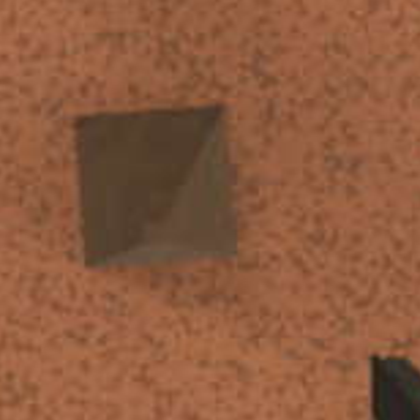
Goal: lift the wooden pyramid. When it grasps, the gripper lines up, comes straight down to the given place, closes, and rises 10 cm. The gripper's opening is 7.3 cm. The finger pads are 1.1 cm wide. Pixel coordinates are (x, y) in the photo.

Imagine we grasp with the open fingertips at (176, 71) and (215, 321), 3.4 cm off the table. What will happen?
It's held firmly, and lifts cleanly.
